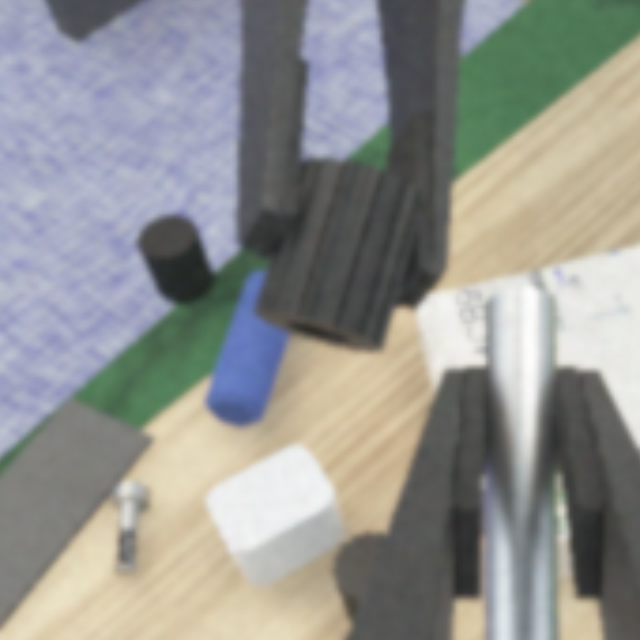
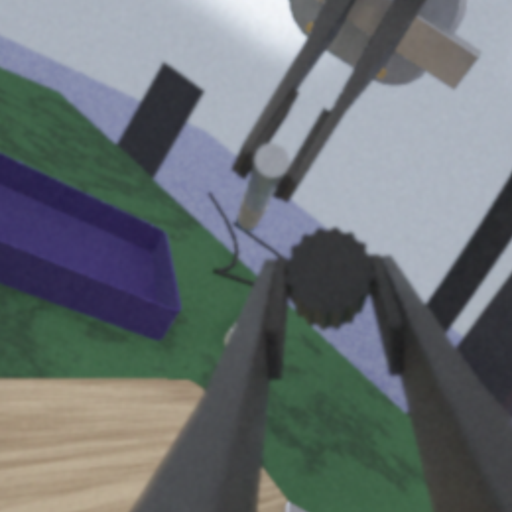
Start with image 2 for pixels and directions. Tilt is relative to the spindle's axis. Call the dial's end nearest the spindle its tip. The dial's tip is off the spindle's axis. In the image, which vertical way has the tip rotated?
Down
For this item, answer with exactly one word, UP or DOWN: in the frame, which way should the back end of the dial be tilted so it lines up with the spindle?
DOWN
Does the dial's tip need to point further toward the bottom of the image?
No
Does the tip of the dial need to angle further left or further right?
Further left
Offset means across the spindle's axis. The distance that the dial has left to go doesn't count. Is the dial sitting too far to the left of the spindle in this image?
No
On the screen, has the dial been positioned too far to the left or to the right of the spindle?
It has been positioned too far to the right.
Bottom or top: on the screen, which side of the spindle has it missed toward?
bottom
